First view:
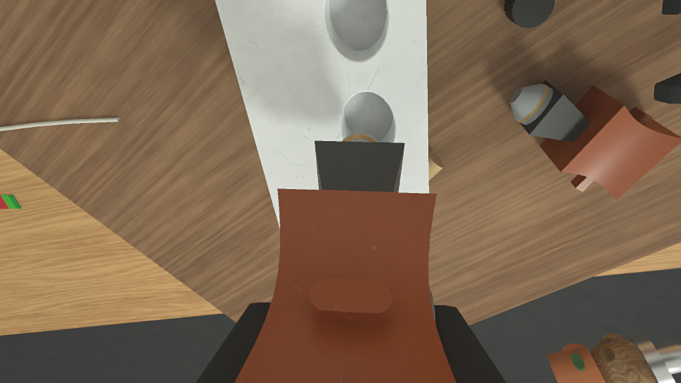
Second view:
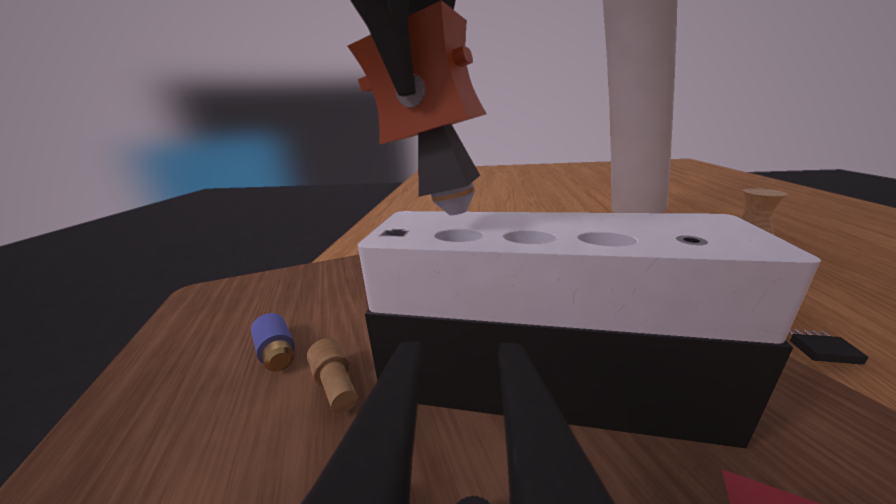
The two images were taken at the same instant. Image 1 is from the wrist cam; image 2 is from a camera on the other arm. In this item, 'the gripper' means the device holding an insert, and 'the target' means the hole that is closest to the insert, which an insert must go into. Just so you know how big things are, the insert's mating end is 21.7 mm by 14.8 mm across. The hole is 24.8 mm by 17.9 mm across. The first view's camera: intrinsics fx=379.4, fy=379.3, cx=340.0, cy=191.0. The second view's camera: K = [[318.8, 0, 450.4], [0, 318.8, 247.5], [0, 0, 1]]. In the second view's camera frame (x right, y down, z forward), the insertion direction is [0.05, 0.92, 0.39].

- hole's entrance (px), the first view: (367, 128)
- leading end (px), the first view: (360, 144)
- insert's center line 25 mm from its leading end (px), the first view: (357, 204)
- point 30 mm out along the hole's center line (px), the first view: (366, 174)
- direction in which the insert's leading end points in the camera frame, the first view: [0.06, -0.72, 0.69]
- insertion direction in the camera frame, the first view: [0.08, -0.55, 0.83]
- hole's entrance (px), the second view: (459, 234)
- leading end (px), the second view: (457, 213)
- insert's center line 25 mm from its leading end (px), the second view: (444, 162)
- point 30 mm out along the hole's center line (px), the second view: (456, 174)
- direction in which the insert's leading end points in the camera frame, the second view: [0.26, 0.91, 0.32]
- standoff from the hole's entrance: 10.6 mm
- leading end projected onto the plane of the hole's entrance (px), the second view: (458, 233)
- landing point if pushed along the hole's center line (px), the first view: (361, 130)
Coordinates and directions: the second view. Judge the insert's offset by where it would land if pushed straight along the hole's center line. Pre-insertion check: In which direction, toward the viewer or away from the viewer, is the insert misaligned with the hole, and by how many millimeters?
Away from the viewer, 2.4 mm
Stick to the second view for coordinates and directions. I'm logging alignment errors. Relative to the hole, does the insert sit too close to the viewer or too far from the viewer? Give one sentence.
It sits too far from the viewer.
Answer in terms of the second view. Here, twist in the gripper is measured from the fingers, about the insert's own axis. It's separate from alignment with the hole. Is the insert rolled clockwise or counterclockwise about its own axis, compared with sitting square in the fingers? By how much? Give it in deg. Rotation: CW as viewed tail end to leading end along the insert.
0.1° counterclockwise
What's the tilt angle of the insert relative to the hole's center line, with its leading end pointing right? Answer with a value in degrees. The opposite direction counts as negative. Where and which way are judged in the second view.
12.3
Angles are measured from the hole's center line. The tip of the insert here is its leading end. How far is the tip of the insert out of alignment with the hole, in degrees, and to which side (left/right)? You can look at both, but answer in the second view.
12.3 degrees, right
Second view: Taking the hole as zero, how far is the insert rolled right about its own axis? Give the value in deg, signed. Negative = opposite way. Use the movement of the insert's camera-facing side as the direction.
-7.6
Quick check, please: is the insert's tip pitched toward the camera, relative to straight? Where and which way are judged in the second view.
Yes
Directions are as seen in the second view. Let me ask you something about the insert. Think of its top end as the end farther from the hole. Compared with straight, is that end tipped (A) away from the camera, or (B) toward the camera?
A
